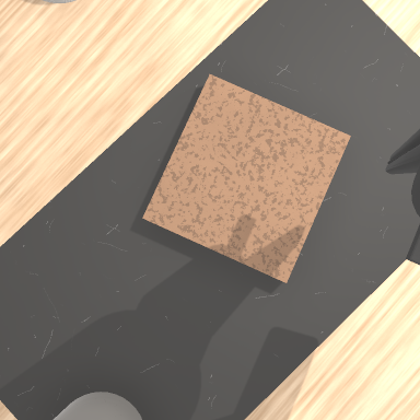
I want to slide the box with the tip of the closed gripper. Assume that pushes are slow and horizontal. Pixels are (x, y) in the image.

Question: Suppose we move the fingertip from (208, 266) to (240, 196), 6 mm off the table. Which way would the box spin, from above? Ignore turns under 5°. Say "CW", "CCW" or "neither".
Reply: neither
